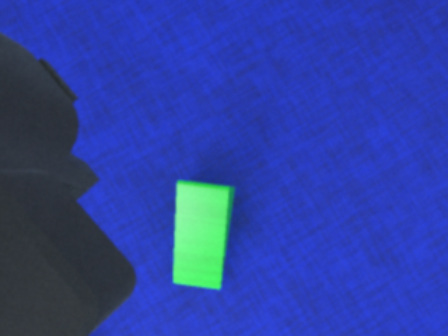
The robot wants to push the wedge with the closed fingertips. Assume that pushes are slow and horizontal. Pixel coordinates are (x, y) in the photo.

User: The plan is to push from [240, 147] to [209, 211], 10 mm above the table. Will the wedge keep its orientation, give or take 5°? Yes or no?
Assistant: Yes
